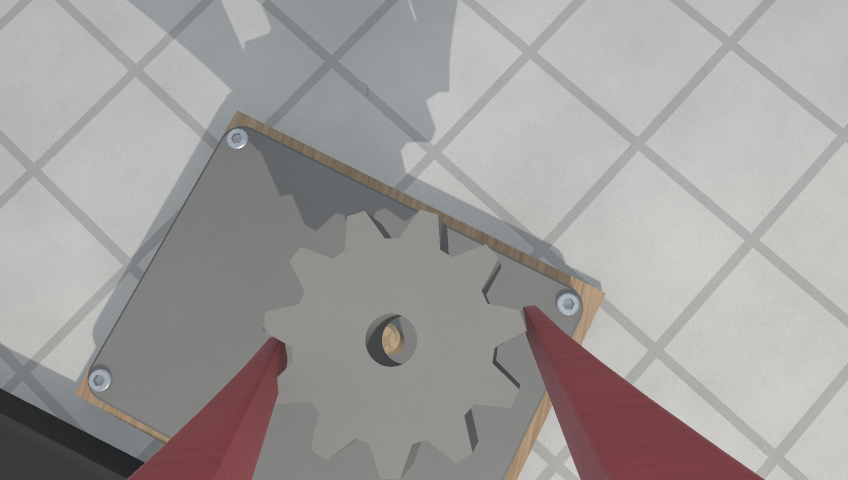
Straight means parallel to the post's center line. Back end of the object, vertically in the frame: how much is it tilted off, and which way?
1.9°, down
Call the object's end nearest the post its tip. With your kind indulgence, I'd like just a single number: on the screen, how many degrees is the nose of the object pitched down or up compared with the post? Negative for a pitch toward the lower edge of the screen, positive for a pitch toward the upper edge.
+1.9°
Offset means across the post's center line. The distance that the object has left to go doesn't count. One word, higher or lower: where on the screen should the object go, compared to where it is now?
higher
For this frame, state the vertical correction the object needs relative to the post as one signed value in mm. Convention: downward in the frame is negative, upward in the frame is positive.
+1.8 mm
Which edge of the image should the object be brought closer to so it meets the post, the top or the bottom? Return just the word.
top
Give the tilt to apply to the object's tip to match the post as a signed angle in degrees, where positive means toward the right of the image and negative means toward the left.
-6.2°
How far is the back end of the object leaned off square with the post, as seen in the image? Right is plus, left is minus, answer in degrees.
-6.2°
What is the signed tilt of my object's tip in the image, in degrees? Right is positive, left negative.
6.2°
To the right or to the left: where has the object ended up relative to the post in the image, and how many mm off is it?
To the right, 7.6 mm
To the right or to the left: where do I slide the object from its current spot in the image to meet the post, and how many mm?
To the left, 7.6 mm
